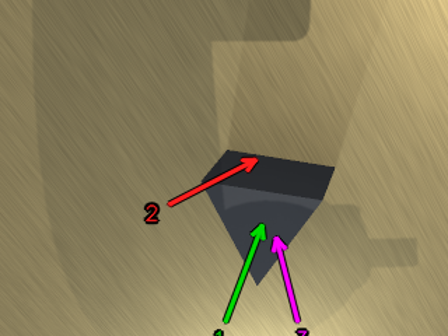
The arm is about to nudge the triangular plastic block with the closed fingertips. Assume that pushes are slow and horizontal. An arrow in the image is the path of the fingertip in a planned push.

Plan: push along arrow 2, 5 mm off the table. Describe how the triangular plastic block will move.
It slides, and turns clockwise by about 50° (seen from above).
